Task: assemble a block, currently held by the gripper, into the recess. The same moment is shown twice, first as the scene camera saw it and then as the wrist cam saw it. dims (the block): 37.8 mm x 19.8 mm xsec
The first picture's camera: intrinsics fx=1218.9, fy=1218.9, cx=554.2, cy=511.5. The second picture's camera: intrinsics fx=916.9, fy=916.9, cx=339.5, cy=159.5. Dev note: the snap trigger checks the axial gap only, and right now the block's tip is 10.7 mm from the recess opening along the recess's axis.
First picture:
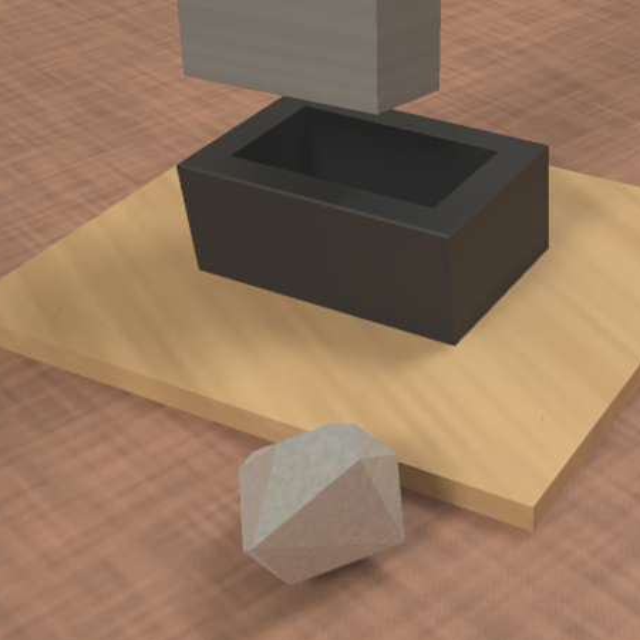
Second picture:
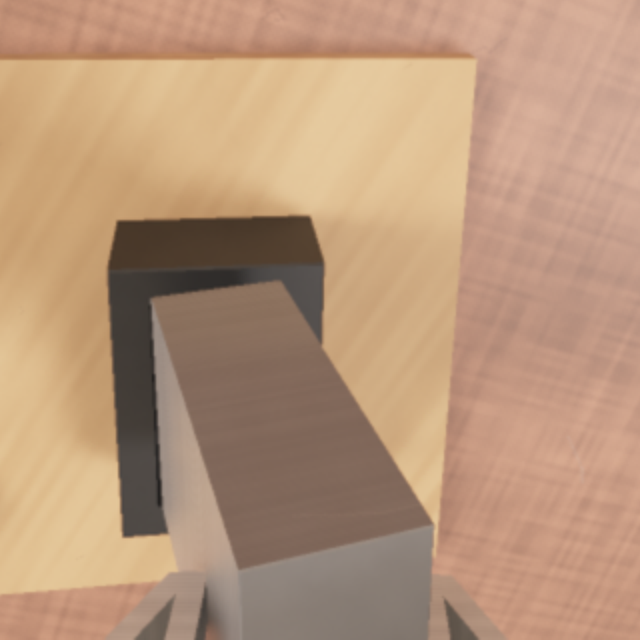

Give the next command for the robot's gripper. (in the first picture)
Tilt the block's tail end 5° to the left and 9° nearer to the camera, pivoting on its tip. Shift the block 7.4 mm to the right and 5.4 mm nearer to the camera. Then guide it straight in.

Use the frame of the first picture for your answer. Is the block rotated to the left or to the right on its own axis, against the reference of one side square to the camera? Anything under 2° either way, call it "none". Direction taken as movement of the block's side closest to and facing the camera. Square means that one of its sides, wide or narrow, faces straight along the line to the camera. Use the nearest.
left
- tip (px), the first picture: (312, 83)
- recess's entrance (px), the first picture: (365, 153)
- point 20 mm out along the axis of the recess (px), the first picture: (353, 37)
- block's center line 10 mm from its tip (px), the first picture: (310, 20)
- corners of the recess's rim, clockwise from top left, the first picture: (230, 155), (305, 105), (498, 151), (433, 208)
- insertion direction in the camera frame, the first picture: [-0.01, 0.73, 0.68]
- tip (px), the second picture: (220, 396)
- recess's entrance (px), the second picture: (219, 407)
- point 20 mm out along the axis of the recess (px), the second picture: (222, 483)
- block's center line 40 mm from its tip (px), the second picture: (289, 575)
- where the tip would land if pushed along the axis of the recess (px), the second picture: (218, 360)
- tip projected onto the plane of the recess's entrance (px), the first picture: (320, 142)

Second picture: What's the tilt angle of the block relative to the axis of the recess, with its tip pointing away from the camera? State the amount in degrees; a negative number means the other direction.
1

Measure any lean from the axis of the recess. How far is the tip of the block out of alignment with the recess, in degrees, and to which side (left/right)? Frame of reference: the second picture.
10 degrees, left

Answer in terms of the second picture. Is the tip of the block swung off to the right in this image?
No.
